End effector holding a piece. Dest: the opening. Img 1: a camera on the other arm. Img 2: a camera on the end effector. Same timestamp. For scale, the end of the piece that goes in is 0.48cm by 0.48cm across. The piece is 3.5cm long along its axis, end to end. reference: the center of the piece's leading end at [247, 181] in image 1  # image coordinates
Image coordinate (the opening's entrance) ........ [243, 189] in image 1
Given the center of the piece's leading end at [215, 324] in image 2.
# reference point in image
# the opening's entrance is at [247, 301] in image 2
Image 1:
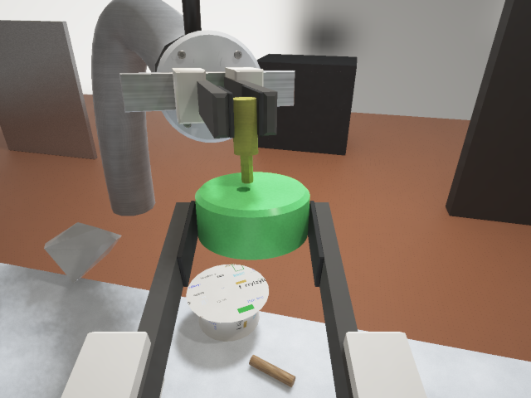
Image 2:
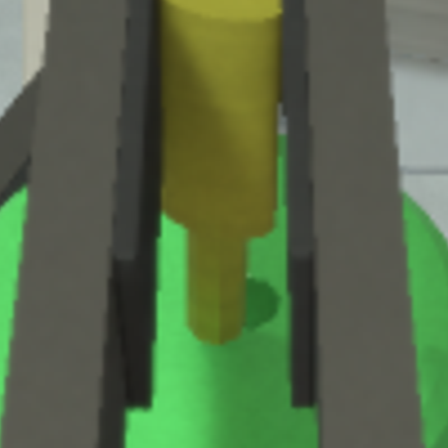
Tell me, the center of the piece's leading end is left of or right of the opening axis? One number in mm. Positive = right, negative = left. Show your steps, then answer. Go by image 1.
Tip at [247, 181], opening at [243, 189]
Gap along the axis ≈ 1.8 mm
Pushed straight in, it lands at [247, 185]
Its miss has a component of 4.4 px right
Scale that way ≈ 2.38 px/mm
Offset = 4.4 / 2.38 = 1.8 mm
Final answer: 1.8
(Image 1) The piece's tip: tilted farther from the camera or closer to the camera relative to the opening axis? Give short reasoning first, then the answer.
If it were straight, the piece would be seen about 70° from end-on
It's seen about 64° from end-on
Its rear end leans 70 - 64 = 6° closer to the camera, so its tip points farther from the camera
Final answer: farther
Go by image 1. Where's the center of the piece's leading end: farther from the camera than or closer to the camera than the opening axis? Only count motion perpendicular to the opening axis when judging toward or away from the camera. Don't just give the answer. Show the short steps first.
Image 1: tip at [247, 181], opening at [243, 189]
Image 2: tip at [215, 324], opening at [247, 301]
Let g be the gap along the axis, d the offset away from image 1's camera, and s the offset to the right in image 1
s ≈ 1.8 mm
In image 1 it looks 3.3 mm out along the axis: 0.93 g + 0.36 d = 3.3
In image 2 it looks -1.8 mm out along the axis: 0.64 g - 0.74 d + 0.18 s = -1.8
Solving: g = 1.8 mm, d = 4.4 mm
Final answer: farther
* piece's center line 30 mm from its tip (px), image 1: [244, 111]
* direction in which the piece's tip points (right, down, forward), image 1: [0.02, 0.88, 0.47]
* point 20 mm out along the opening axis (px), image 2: [241, 141]
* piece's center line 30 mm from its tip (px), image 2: [220, 47]
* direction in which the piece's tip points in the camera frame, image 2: [-0.01, 0.83, 0.56]
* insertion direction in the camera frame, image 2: [0.04, 0.77, 0.63]
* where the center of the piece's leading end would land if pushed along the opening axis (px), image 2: [216, 337]
